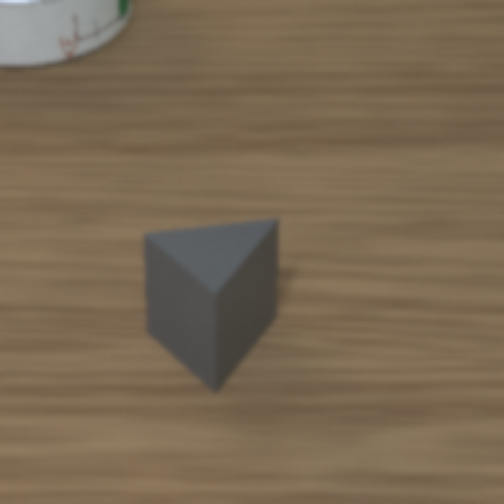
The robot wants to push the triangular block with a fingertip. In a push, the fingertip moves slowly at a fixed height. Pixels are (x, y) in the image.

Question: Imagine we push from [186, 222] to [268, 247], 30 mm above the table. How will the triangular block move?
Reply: It slides, and turns clockwise by about 30° (seen from above).
